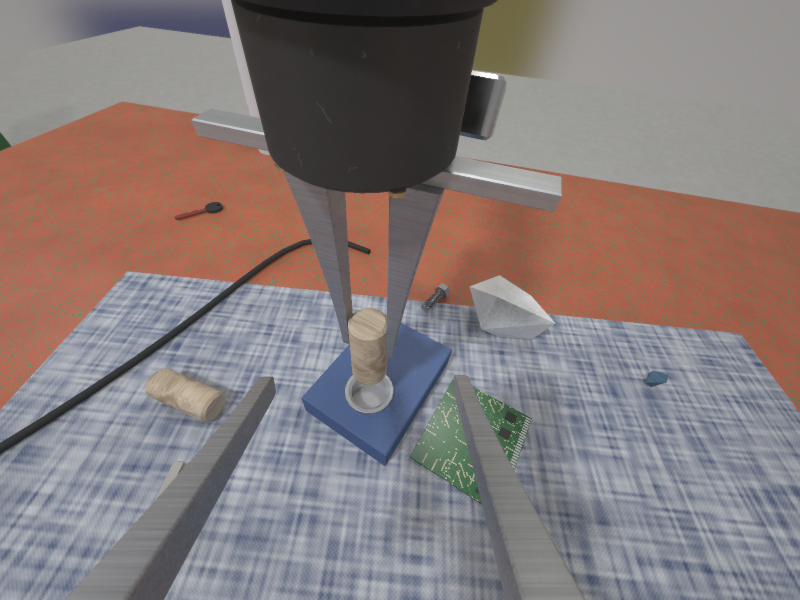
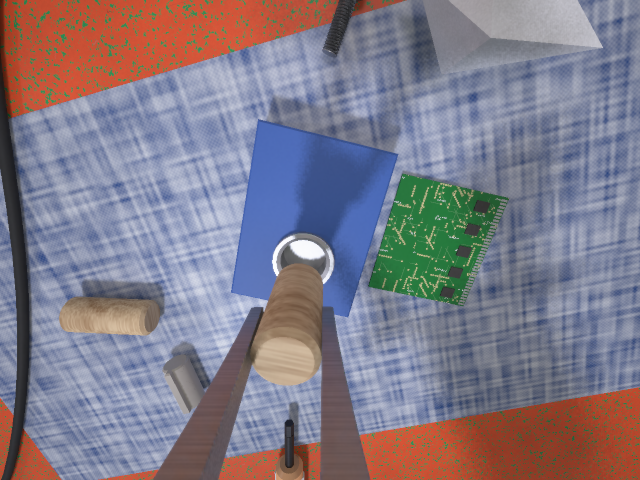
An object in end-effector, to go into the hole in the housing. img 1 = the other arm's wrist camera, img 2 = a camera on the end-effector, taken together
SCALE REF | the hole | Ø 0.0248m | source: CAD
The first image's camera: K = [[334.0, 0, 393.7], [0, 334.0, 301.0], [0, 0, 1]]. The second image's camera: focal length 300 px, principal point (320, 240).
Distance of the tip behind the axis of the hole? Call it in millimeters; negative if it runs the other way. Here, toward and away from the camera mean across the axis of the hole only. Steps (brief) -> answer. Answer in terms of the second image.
The second image: tip at (299, 283), hole at (303, 263)
The first image: tip at (369, 371), hole at (369, 389)
Let g be the gap along the axis, d the offset away from the second image's camera, and s the offset to the right in the second image
s ≈ 0.0 mm
In the second image it looks 9.2 mm out along the axis: 0.4 g + 0.92 d = 9.2
In the first image it looks 11.0 mm out along the axis: 0.46 g - 0.76 d - 0.47 s = 11.0
Solving: g = 23.5 mm, d = -0.2 mm
Answer: -0.2
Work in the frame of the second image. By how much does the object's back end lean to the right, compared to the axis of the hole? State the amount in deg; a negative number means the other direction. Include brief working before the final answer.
Tip at (299, 283)
50 mm back along its center line: (285, 359)
If it were straight, that would be at (286, 359)
The difference has a component of 1.6 px to the left
At about 3.36 px/mm, that's 1.6 / 3.36 = 0.5 mm
Its back end leans asin(0.5 / 50) = 1° that way, so its tip points to the right
Answer: -1
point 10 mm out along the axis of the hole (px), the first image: (369, 382)
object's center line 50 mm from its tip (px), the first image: (368, 322)
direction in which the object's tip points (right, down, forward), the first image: [-0.04, 0.67, 0.74]
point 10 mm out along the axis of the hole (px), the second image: (301, 271)
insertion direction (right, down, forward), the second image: [0.01, -0.32, 0.95]
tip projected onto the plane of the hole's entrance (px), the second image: (303, 263)
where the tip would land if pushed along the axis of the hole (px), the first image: (369, 389)
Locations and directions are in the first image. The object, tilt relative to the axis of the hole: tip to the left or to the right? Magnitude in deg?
right, 1°
